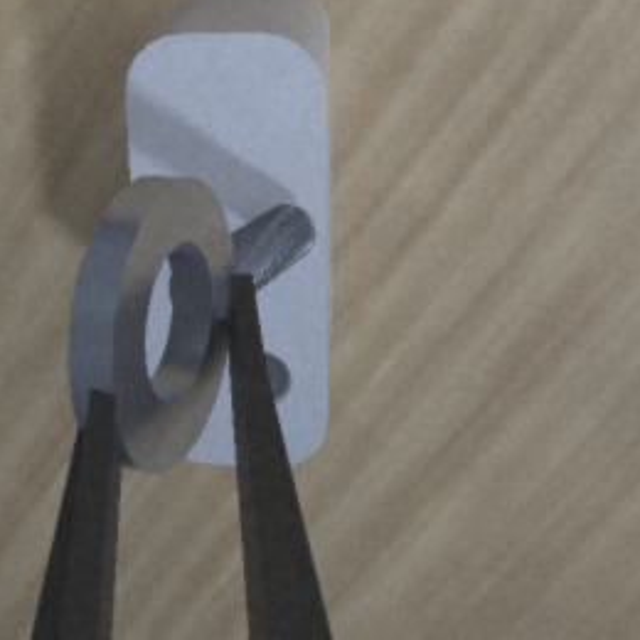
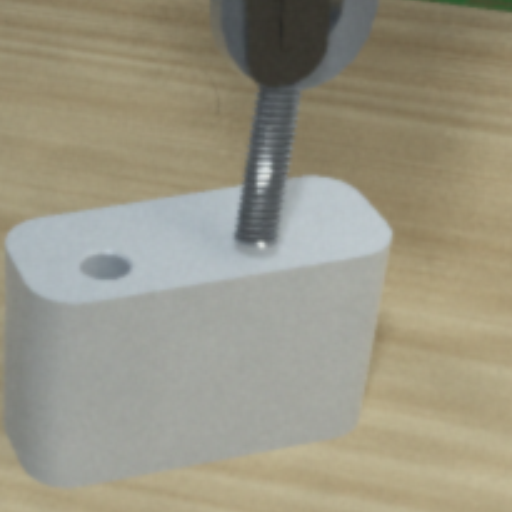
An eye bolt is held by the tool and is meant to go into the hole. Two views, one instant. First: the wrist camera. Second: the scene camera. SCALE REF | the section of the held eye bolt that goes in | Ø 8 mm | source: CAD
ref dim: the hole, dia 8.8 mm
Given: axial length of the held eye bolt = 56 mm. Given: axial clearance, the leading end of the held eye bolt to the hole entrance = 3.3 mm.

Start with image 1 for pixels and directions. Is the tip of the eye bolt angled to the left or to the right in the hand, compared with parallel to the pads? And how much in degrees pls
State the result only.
right, 25 degrees
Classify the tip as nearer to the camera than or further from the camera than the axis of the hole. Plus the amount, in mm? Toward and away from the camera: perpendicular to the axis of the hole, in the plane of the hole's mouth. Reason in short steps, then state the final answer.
Image 1: tip at [290, 231], hole at [258, 379]
Image 2: tip at [254, 242], hole at [105, 264]
Let g be the gap along the axis, d the offset away from image 1's camera, and s the offset to the right in image 1
s ≈ 1.4 mm
In image 1 it looks -20.4 mm out along the axis: 0.54 g + 0.84 d - 0.01 s = -20.4
In image 2 it looks 5.1 mm out along the axis: 0.84 g - 0.12 d - 0.53 s = 5.1
Solving: g = 3.2 mm, d = -26.3 mm
=> nearer, 26.3 mm
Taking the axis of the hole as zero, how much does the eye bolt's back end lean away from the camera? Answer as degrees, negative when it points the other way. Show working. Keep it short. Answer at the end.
Tip at [290, 231]
50 mm back along its center line: [121, 344]
If it were straight, that would be at [260, 454]
The difference has a component of 65.7 px nearer to the camera
At about 9.31 px/mm, that's 65.7 / 9.31 = 7.1 mm
Its back end leans asin(7.1 / 50) = 8° that way, so its tip points further from the camera
=> -8
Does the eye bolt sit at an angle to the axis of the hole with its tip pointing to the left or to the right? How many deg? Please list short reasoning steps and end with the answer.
Tip at [290, 231]
50 mm back along its center line: [121, 344]
If it were straight, that would be at [260, 454]
The difference has a component of 154.4 px to the left
At about 10.64 px/mm, that's 154.4 / 10.64 = 14.5 mm
Its back end leans asin(14.5 / 50) = 17° that way, so its tip points to the right
=> right, 17 degrees
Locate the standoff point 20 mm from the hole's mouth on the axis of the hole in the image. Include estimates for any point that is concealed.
[246, 464]
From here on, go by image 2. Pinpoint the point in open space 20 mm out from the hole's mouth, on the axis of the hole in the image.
[110, 165]
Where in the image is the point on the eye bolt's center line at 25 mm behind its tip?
[277, 100]
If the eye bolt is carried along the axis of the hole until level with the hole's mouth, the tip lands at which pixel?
[252, 257]
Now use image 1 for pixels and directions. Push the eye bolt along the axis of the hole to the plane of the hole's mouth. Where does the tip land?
[291, 221]
